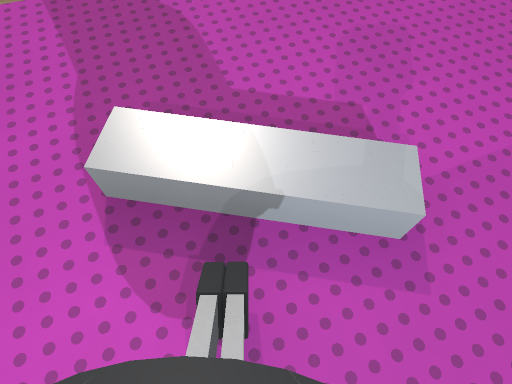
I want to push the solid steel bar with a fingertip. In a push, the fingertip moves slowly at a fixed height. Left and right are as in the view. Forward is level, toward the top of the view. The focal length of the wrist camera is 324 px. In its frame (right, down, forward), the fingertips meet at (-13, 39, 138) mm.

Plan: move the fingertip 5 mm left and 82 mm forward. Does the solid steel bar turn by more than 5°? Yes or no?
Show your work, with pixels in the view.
The push goes from (226, 283) to (224, 134).
In the view, it goes mostly up.
The center of mass is at (255, 172).
The push's line passes left of the center of mass.
Pushing up, left of the center of mass, turns it clockwise.
Answer: Yes

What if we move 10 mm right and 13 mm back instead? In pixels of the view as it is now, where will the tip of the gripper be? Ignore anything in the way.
(250, 314)

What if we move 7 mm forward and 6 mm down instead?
(227, 272)

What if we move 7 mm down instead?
(227, 286)

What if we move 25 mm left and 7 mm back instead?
(166, 298)

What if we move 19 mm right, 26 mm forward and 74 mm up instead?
(287, 115)
